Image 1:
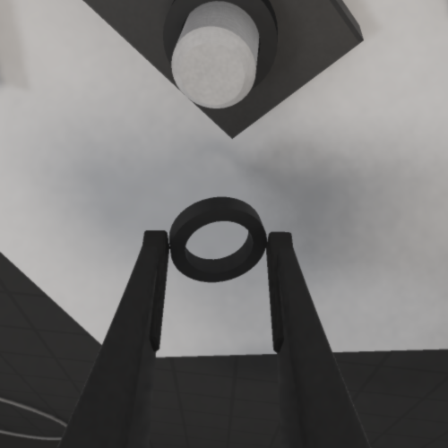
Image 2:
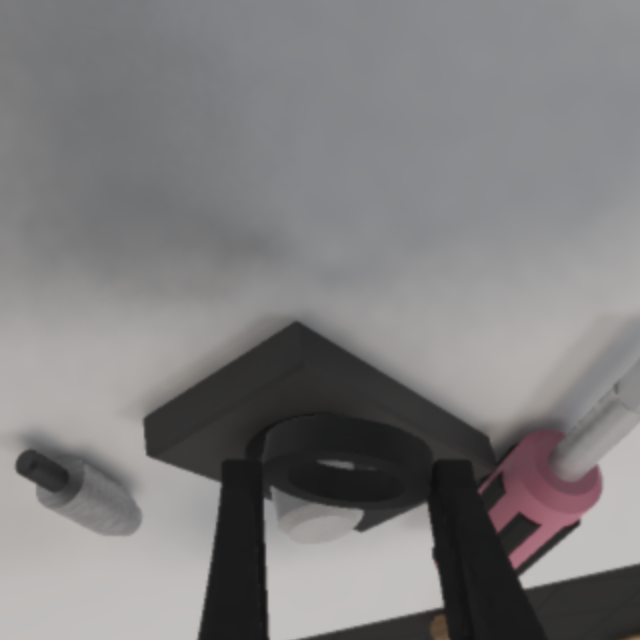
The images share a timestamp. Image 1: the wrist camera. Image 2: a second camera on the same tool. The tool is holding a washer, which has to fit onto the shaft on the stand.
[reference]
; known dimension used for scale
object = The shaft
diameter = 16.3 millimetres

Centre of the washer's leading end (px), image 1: [216, 234]
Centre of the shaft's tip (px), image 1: [212, 75]
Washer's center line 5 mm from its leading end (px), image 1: [219, 247]
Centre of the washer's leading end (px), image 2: [349, 448]
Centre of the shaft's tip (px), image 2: [321, 530]
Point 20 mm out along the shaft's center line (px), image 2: [340, 634]
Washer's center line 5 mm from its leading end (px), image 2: [345, 481]
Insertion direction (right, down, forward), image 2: [-0.17, -0.87, 0.46]
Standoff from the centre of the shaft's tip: 5.0 mm
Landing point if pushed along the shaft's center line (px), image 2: [343, 419]
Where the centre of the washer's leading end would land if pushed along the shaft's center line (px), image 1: [218, 220]

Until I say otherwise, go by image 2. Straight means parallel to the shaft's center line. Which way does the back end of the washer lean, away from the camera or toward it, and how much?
Away from the camera, 6 degrees.

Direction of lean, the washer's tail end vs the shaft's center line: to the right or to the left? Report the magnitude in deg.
17 degrees left

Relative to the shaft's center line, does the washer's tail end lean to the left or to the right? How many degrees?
17 degrees left

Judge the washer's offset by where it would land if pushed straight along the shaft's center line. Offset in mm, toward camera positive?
39.7 mm

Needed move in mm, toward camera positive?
-39.7 mm

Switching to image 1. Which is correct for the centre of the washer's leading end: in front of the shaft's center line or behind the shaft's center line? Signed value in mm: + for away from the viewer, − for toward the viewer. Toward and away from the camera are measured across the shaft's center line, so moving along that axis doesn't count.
39.7

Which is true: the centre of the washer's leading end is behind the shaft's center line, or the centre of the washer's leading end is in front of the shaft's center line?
Behind
